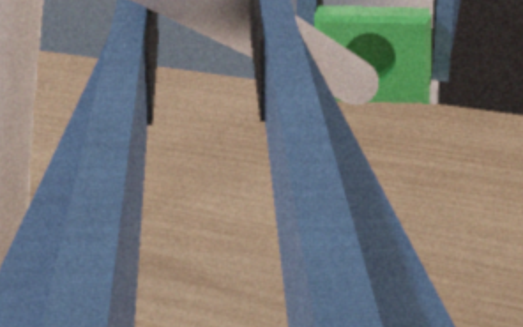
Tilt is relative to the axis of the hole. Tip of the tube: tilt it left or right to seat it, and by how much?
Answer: Left by 11°
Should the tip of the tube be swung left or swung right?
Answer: It should be swung left.
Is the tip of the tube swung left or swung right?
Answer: It's swung right.
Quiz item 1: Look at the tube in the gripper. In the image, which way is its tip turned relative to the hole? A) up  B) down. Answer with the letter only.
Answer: B
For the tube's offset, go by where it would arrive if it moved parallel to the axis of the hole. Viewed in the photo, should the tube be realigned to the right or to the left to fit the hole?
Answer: Right
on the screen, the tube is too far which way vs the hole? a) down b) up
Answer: a
